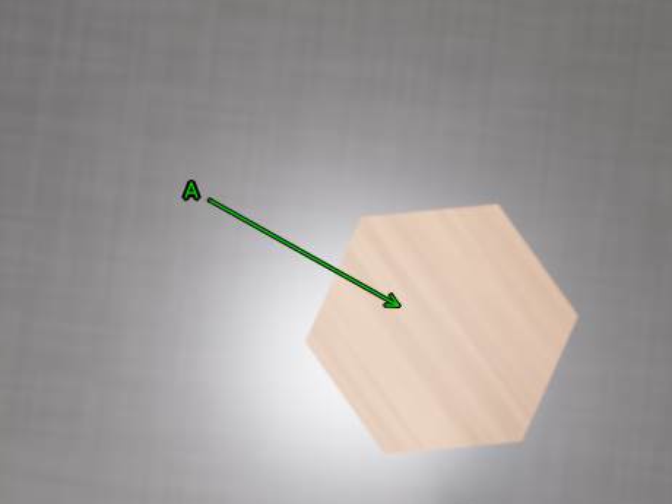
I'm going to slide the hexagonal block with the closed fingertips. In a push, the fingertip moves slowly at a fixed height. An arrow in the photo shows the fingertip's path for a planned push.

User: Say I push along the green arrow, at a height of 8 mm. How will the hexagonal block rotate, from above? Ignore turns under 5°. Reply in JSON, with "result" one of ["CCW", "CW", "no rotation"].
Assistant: {"result": "no rotation"}
